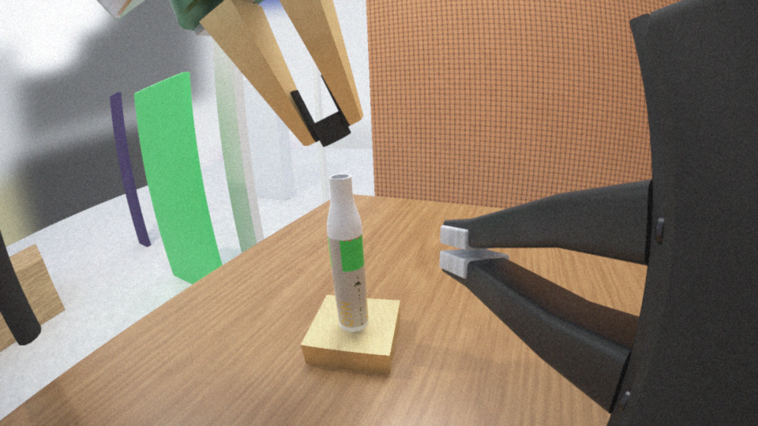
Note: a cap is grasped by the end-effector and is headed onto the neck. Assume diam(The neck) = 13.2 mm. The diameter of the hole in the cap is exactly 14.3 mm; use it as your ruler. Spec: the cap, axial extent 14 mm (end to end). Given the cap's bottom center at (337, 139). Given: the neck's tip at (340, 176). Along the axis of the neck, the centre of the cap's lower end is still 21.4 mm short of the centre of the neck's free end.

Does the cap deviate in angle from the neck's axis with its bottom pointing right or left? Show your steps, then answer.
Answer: Bottom at (337, 139)
10 mm back along its center line: (329, 124)
If it were straight, that would be at (336, 122)
The difference has a component of 7.0 px left
At about 1.8 px/mm, that's 7.0 / 1.8 = 3.9 mm
Its top leans asin(3.9 / 10) = 23° that way, so its bottom points right
Answer: right
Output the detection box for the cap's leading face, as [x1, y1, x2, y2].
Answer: [322, 132, 351, 147]
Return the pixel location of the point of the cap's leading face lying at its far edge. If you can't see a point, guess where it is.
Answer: (337, 138)
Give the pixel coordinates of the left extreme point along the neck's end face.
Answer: (328, 177)
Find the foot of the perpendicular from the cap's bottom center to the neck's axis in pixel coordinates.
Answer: (337, 139)
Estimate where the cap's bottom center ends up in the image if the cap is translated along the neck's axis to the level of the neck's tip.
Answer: (339, 176)
